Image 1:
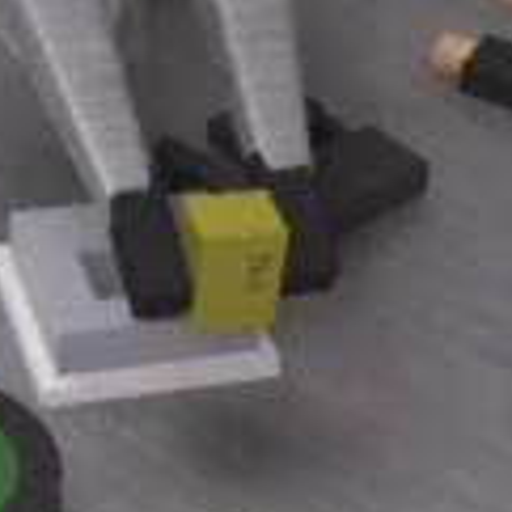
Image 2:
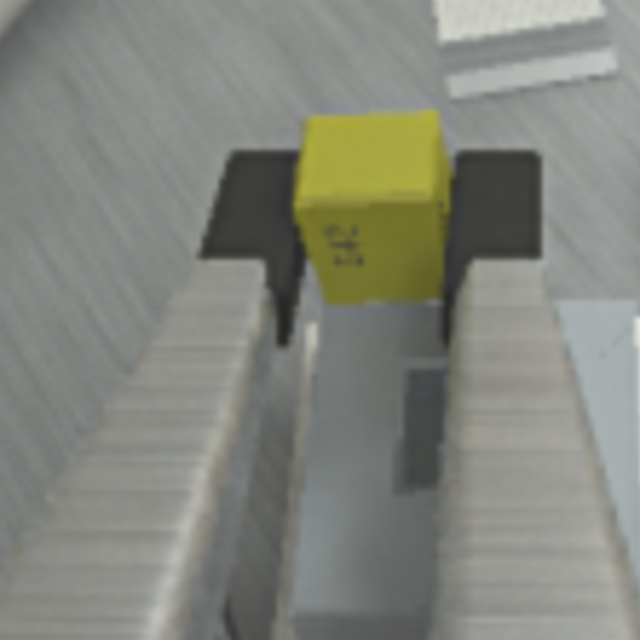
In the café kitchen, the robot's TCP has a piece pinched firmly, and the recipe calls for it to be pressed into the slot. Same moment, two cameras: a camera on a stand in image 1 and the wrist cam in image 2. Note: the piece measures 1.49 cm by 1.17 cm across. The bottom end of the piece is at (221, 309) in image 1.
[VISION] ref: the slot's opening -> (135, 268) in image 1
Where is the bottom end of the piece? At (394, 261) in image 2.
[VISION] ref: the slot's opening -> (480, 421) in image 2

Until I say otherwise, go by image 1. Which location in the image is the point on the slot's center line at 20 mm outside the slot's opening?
(141, 175)
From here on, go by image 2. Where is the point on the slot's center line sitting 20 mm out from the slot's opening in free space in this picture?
(466, 327)
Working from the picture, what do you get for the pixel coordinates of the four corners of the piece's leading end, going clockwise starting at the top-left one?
(341, 226), (453, 221), (450, 297), (333, 303)
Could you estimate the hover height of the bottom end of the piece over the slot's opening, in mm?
3.4 mm
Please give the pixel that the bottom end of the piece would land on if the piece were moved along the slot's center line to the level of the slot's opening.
(397, 277)
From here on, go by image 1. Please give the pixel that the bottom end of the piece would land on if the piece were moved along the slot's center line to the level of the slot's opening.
(219, 325)
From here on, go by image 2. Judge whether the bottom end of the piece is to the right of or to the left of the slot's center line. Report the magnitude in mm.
Left, 6.4 mm
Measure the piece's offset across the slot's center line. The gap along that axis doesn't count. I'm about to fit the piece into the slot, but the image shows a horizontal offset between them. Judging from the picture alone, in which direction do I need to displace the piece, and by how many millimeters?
Right, 6.4 mm.
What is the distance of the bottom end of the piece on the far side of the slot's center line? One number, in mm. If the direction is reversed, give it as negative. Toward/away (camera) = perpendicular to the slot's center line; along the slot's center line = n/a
19.8
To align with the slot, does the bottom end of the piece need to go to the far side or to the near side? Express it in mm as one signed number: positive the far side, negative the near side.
-19.8
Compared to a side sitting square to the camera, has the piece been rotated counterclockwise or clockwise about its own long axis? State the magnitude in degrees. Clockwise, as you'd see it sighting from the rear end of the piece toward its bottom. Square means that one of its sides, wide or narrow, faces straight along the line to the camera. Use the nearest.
Clockwise, 16.3°
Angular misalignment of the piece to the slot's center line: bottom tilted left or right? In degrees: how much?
Right, 2.3°
